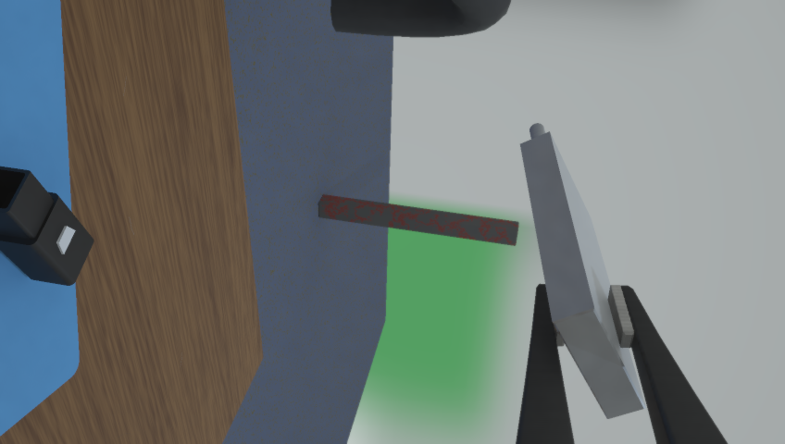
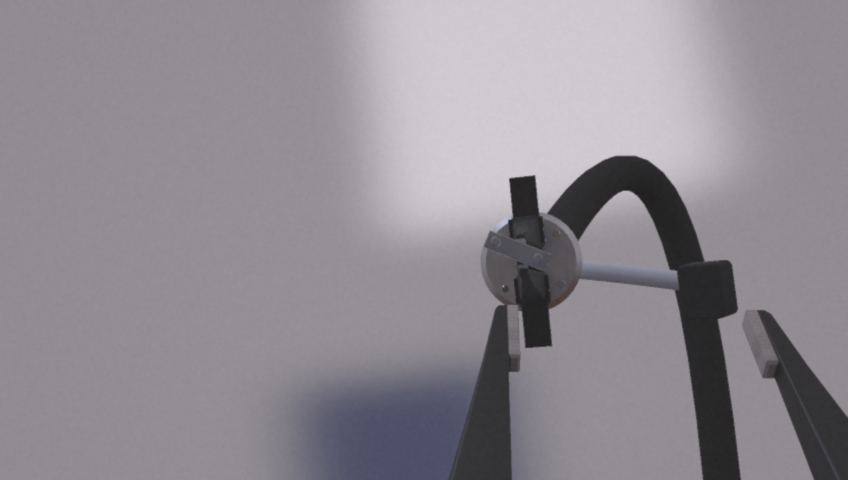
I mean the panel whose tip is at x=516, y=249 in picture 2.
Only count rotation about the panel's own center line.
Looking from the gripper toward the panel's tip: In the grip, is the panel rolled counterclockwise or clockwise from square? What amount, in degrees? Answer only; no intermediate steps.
Counterclockwise, 27 deg
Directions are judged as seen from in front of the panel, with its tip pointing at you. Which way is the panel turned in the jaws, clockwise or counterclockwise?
Clockwise
